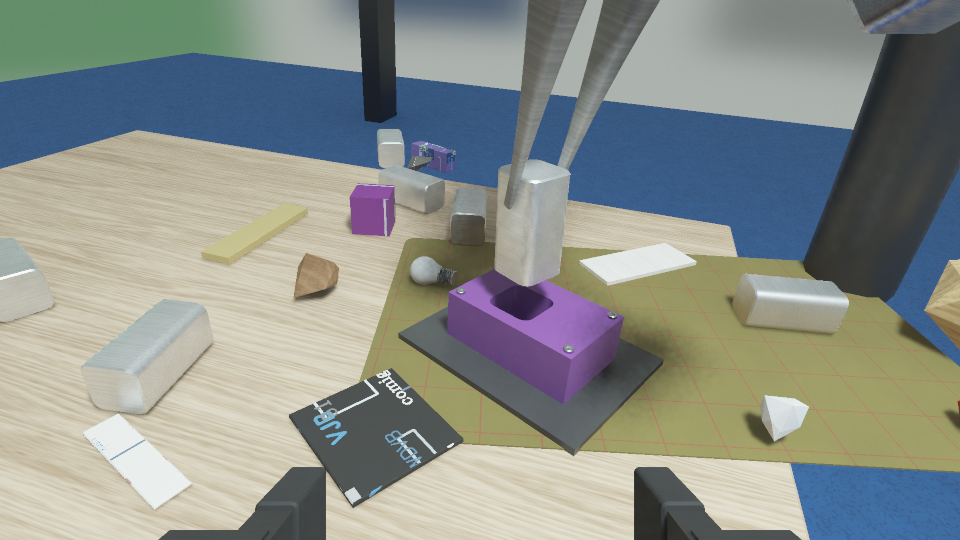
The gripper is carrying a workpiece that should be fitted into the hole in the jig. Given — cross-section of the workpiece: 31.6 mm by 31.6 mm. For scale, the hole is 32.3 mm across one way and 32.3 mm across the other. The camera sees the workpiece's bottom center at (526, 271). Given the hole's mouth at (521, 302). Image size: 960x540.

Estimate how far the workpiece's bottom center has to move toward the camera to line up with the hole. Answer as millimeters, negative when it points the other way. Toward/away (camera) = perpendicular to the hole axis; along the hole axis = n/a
+0.3
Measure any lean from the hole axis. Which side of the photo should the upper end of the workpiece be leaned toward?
The right.
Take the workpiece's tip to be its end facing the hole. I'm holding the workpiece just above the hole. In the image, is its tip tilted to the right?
Yes
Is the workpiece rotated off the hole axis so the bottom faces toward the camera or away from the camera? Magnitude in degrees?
Toward, 0.5°
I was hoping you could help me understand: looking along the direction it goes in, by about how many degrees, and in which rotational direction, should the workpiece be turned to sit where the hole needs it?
9.0° counterclockwise
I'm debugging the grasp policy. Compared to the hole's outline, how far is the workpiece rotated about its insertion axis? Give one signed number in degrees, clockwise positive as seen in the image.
9.0°
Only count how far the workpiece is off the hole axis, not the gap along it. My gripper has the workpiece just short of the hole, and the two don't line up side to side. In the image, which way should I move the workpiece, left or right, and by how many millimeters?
Left, 0.9 mm
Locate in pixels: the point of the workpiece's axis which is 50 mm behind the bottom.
(532, 193)
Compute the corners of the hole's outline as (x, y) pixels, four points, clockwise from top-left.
(485, 301), (517, 283), (557, 302), (526, 323)
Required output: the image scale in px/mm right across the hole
1.6
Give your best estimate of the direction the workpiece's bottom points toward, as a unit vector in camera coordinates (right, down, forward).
[-0.02, 0.88, 0.48]
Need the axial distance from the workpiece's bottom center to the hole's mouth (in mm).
22.0 mm
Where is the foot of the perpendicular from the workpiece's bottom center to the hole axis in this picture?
(525, 271)
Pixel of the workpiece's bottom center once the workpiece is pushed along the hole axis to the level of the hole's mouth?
(523, 301)
